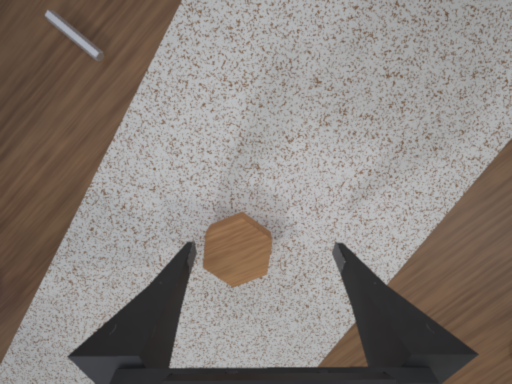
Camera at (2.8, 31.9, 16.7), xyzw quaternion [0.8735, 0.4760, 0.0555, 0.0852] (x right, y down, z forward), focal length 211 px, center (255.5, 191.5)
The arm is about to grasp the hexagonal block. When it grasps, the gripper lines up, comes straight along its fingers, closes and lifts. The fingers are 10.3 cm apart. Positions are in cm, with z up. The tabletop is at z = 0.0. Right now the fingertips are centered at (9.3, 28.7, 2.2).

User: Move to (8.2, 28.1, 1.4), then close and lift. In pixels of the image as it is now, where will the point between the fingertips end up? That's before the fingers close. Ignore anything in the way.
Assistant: (250, 235)

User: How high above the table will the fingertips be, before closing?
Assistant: 1.4 cm

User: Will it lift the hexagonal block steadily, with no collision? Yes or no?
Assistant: Yes

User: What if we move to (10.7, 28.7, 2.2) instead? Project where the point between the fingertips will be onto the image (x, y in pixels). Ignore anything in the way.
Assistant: (274, 260)

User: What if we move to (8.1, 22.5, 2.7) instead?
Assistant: (185, 280)

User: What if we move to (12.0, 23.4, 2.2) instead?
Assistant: (226, 307)

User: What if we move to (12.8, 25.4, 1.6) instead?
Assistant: (253, 296)
